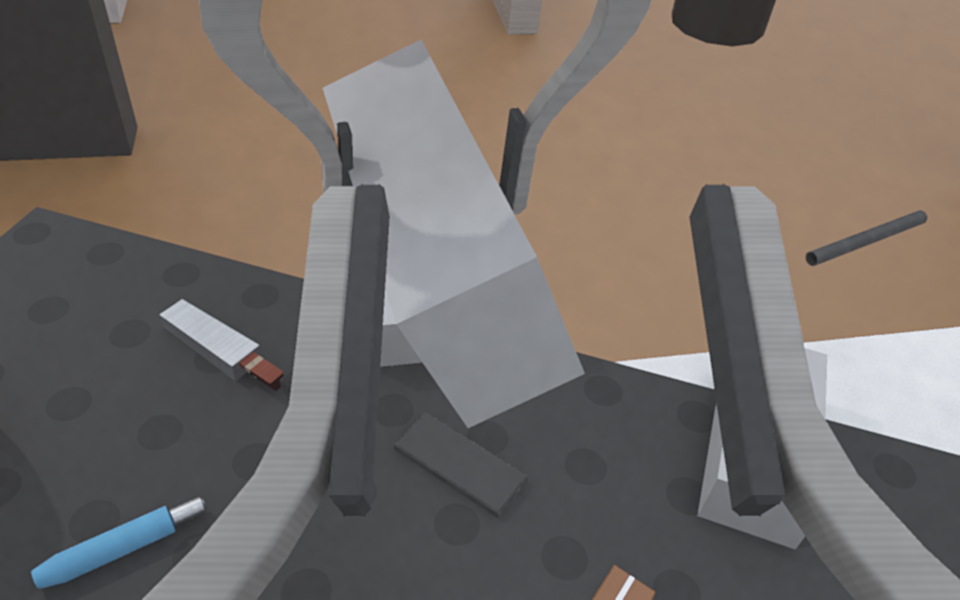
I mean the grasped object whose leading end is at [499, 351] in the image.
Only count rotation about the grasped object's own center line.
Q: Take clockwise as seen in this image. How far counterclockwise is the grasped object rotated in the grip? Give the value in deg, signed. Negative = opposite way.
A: 24
